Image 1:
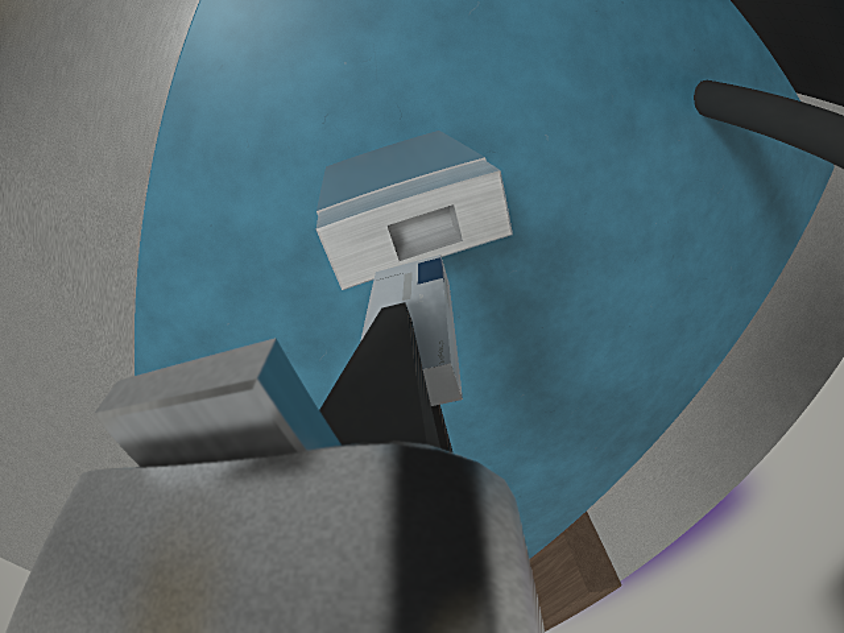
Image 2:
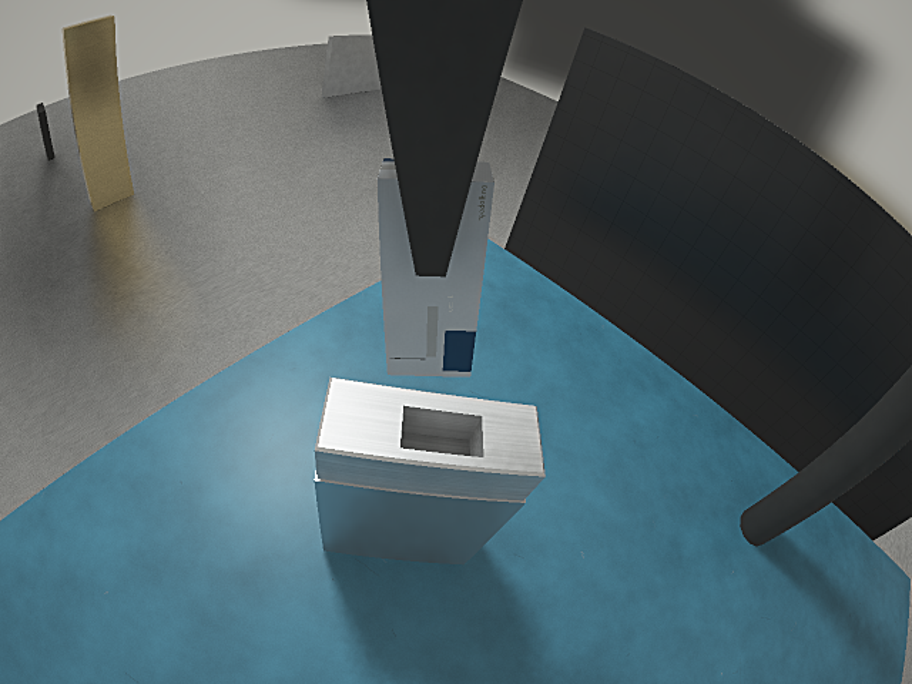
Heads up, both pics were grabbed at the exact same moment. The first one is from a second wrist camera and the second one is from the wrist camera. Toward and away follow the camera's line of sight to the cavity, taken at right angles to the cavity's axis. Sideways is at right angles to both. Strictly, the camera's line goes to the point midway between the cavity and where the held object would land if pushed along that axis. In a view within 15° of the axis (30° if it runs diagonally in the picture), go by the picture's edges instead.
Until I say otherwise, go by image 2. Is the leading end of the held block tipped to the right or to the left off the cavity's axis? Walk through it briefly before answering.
Leading end at (429, 361)
30 mm back along its center line: (431, 295)
If it were straight, that would be at (446, 300)
The difference has a component of 16.5 px to the left
At about 3.18 px/mm, that's 16.5 / 3.18 = 5.2 mm
Its rear end leans asin(5.2 / 30) = 10° that way, so its leading end points to the right
So: Right
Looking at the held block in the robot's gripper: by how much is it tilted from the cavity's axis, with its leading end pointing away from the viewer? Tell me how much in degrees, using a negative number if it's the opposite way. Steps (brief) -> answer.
Leading end at (429, 361)
30 mm back along its center line: (431, 295)
If it were straight, that would be at (446, 300)
The difference has a component of 0.9 px away from the viewer
At about 2.09 px/mm, that's 0.9 / 2.09 = 0.4 mm
Its rear end leans asin(0.4 / 30) = 1° that way, so its leading end points toward the viewer
So: -1
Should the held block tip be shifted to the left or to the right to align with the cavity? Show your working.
Leading end at (429, 361), cavity at (442, 431)
Gap along the axis ≈ 44.4 mm
Pushed straight in, it lands at (411, 425)
Its miss has a component of 32.2 px to the left
Scale that way ≈ 2.27 px/mm
Offset = 32.2 / 2.27 = 14.2 mm
So: Right
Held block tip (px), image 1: (412, 277)
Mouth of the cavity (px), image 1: (425, 233)
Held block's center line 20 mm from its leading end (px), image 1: (411, 300)
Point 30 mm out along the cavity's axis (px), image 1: (437, 256)
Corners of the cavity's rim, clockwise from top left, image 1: (386, 225), (453, 204), (462, 240), (399, 261)
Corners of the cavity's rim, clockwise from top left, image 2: (403, 405), (482, 415), (483, 457), (399, 448)
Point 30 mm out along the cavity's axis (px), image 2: (458, 392)
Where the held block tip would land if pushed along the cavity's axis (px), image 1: (399, 239)
